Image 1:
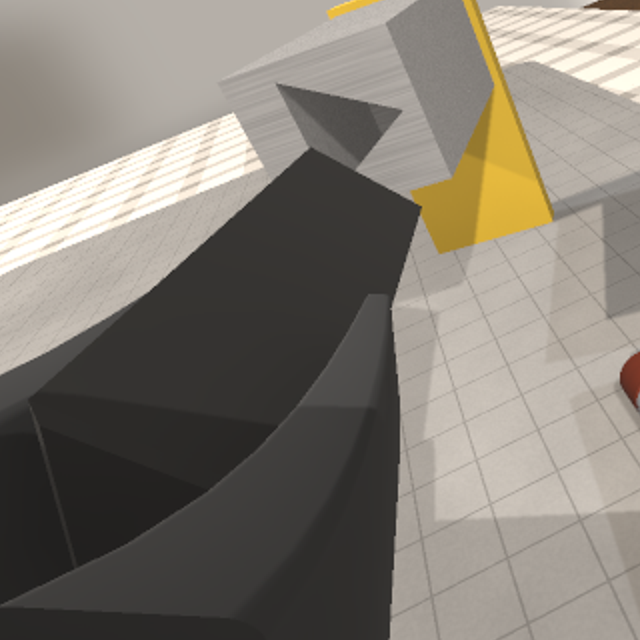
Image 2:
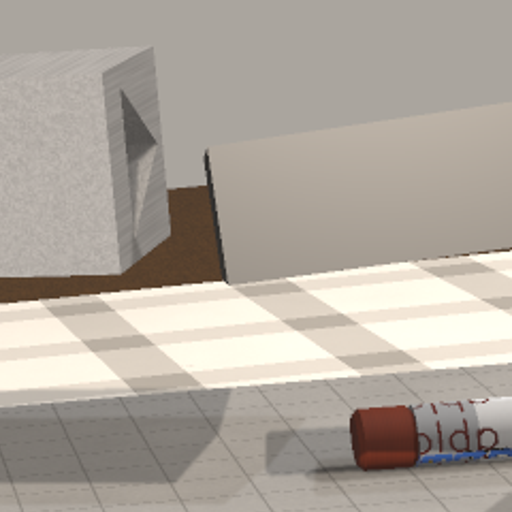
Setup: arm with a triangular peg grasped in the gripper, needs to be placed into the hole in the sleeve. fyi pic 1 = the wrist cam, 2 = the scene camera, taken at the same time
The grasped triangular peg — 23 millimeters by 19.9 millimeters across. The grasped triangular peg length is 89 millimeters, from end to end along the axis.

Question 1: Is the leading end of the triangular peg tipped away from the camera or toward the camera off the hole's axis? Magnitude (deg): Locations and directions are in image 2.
toward, 9 degrees
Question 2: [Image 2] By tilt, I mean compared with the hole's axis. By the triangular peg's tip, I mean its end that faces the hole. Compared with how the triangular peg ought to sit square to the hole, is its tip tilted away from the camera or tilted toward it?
Toward it
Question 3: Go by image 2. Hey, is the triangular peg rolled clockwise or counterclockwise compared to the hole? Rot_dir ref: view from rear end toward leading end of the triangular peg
clockwise
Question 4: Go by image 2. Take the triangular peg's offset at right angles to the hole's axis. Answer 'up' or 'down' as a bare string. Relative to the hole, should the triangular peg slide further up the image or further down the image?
up
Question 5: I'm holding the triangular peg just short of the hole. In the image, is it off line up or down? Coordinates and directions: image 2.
down
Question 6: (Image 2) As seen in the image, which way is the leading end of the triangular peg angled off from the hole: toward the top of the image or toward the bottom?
bottom
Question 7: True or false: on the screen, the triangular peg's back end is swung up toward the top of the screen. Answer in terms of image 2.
True
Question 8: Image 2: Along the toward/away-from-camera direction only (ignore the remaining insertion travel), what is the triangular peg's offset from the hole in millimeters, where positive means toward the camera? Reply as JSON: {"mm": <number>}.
{"mm": -3}
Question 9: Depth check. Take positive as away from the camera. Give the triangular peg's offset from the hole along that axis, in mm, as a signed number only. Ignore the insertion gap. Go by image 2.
+3
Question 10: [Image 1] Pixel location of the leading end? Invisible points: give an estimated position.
(352,205)
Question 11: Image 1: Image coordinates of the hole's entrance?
(337,131)
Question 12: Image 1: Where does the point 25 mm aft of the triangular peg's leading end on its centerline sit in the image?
(325,249)
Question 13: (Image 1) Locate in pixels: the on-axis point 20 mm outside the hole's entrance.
(301,167)
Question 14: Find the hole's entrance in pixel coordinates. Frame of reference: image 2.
(137,156)
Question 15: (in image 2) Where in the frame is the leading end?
(216,224)
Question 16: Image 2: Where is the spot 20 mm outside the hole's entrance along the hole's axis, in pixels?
(260,150)
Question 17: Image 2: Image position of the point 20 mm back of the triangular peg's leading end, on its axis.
(341,206)
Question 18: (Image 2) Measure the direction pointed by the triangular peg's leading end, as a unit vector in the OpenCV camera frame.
[-0.95, 0.16, 0.28]
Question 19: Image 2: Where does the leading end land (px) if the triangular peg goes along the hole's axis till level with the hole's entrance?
(146,227)
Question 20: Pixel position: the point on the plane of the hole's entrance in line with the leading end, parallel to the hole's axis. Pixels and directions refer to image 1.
(369,182)
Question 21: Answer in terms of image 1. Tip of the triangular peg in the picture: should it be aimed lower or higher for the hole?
higher
